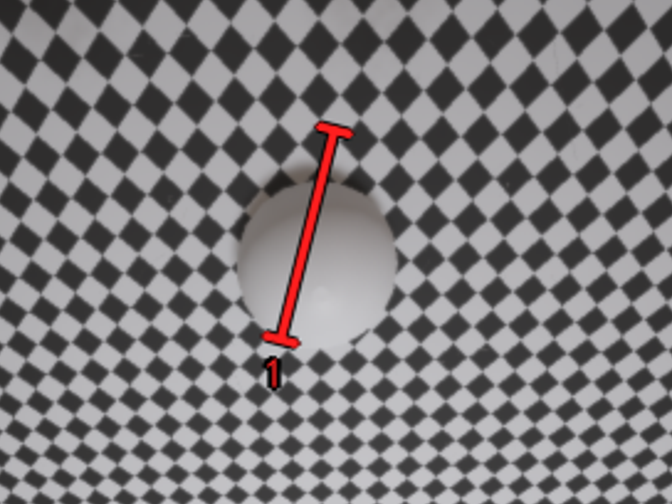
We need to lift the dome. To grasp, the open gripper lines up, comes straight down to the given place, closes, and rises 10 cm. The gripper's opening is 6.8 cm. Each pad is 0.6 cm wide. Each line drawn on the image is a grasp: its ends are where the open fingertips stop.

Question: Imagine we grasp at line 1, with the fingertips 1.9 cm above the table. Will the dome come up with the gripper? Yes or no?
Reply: No
